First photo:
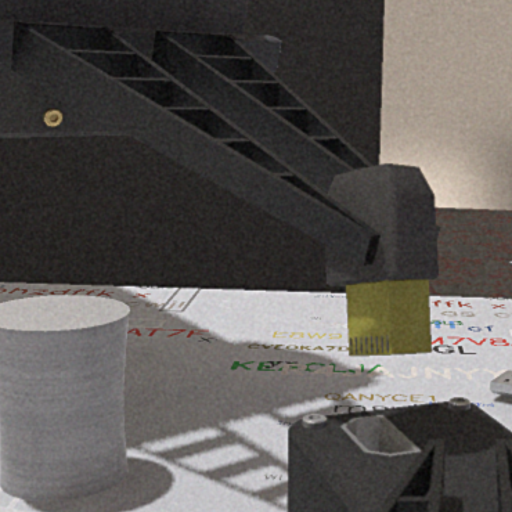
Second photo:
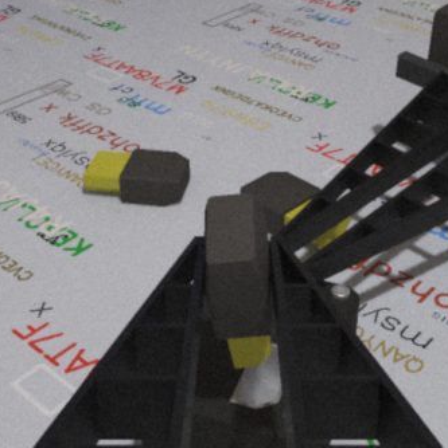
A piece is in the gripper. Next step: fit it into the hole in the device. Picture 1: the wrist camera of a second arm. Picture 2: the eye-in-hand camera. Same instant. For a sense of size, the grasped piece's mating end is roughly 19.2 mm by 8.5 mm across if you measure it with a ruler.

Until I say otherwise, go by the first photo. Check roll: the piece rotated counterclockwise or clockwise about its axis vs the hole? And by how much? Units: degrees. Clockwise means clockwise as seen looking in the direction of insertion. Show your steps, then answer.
Across its lower end, its midline runs from (369, 356) to (400, 353)
Matched to the hole, that would run from (366, 356) to (404, 353)
So it's rolled about 20° counterclockwise
Answer: 20 degrees counterclockwise
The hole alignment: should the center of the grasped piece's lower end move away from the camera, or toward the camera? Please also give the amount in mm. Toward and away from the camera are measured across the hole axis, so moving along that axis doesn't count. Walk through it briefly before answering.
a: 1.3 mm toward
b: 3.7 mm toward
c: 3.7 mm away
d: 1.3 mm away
The first photo: lower end at (385, 354), hole at (376, 435)
The second photo: lower end at (252, 329), hole at (265, 374)
Let g be the gap along the axis, d the offset away from the first photo's camera, and s the offset to the right in the first photo
s ≈ 1.2 mm
In the first photo it looks 16.6 mm out along the axis: 0.93 g + 0.38 d = 16.6
In the second photo it looks 9.9 mm out along the axis: 0.7 g - 0.56 d + 0.45 s = 9.9
Solving: g = 16.3 mm, d = 3.7 mm
Answer: b
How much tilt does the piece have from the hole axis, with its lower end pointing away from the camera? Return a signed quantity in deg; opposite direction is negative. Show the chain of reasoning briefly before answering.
If it were straight, the piece would be seen about 73° from end-on
It's seen about 89° from end-on
Its upper end leans 89 - 73 = 16° away from the camera, so its lower end points toward the camera
Answer: -16
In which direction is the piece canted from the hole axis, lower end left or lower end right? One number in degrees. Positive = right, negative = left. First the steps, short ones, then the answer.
Lower end at (385, 354)
30 mm back along its center line: (378, 211)
If it were straight, that would be at (390, 211)
The difference has a component of 11.7 px left
At about 4.91 px/mm, that's 11.7 / 4.91 = 2.4 mm
Its upper end leans asin(2.4 / 30) = 5° that way, so its lower end points right
Answer: +5
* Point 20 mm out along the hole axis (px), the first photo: (379, 343)
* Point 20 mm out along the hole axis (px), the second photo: (267, 312)
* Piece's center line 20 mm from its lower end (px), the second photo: (241, 280)
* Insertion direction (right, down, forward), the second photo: [0.00, 0.88, 0.48]
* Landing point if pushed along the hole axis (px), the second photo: (251, 381)
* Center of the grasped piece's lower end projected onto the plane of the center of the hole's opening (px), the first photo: (383, 429)
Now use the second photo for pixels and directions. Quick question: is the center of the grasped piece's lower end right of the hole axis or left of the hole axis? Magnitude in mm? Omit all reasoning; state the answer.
3.3 mm left
